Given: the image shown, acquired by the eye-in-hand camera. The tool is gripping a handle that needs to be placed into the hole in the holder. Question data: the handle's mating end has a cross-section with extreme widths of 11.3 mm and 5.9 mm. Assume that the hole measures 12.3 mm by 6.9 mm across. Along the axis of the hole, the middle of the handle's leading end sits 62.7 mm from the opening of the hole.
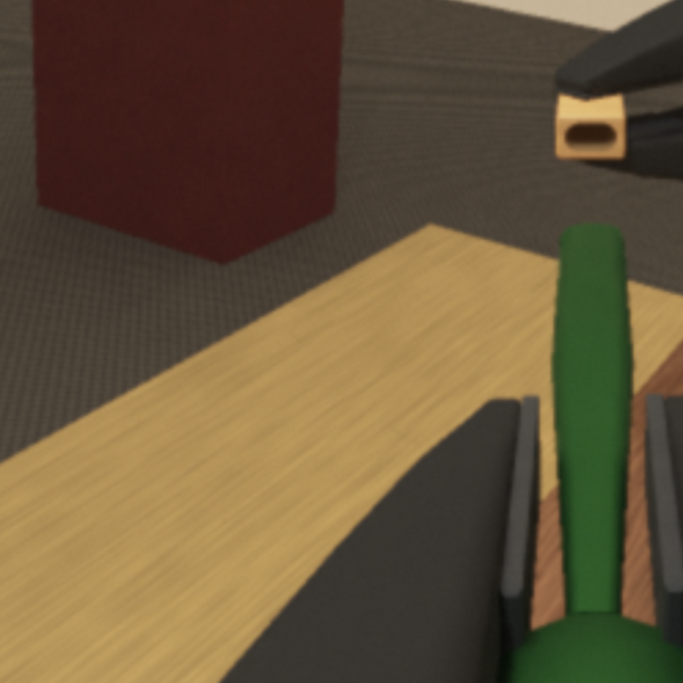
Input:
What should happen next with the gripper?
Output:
It's lined up and straight, so push it straight in.
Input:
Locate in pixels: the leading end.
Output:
[592, 232]
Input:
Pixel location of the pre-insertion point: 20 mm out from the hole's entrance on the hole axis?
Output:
[590, 162]
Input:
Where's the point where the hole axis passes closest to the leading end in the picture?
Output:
[590, 231]
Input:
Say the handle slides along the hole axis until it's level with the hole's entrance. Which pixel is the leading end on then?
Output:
[591, 138]
